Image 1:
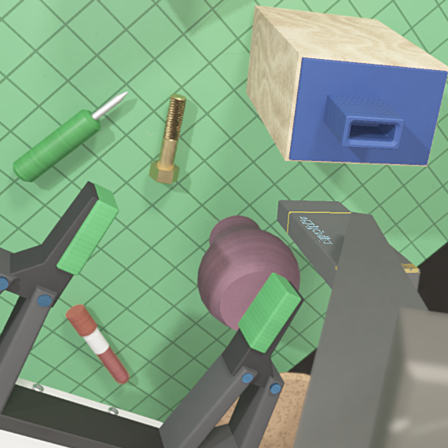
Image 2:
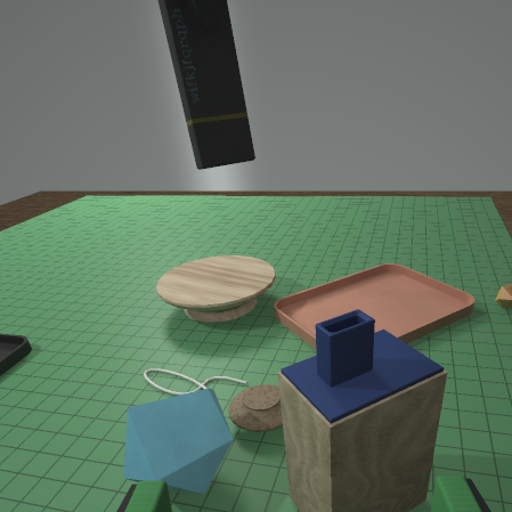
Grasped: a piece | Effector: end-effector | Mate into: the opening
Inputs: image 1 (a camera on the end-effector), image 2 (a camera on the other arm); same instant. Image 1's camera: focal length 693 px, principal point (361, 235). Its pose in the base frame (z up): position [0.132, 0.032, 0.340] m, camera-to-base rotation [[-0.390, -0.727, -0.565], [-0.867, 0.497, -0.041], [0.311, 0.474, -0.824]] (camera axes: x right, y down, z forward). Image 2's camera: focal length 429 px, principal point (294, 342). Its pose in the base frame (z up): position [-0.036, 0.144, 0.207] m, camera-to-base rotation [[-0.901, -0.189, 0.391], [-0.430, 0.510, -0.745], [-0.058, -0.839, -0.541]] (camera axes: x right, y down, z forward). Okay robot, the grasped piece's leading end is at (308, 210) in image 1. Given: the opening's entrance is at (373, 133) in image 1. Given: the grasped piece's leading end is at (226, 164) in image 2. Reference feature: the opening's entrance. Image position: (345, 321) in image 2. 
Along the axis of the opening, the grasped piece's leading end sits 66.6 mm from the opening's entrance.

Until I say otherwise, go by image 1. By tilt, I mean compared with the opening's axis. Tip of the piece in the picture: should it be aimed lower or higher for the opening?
higher
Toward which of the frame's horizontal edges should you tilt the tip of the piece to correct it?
Toward the top edge
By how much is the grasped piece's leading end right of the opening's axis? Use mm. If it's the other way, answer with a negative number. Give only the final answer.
-41.1
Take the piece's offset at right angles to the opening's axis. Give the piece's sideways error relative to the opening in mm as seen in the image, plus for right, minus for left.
-41.1 mm
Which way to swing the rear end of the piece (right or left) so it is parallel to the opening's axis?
Left
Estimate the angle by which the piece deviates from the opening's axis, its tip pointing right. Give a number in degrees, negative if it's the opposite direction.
-2
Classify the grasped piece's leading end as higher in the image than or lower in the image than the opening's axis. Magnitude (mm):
Higher, 8.5 mm
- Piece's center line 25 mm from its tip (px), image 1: (336, 240)
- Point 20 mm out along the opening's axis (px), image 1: (393, 154)
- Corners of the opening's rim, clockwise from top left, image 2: (323, 324), (357, 312), (367, 318), (332, 331)
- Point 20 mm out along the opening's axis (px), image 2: (345, 276)
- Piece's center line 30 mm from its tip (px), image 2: (201, 43)
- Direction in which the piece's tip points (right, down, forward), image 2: [0.16, 0.91, 0.39]
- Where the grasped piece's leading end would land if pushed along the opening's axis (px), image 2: (252, 353)
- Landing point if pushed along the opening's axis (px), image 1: (259, 123)
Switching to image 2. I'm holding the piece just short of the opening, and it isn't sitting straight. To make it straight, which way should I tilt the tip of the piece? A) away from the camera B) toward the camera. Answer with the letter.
A
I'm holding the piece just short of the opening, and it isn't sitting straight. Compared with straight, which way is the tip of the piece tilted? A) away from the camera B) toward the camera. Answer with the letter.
B
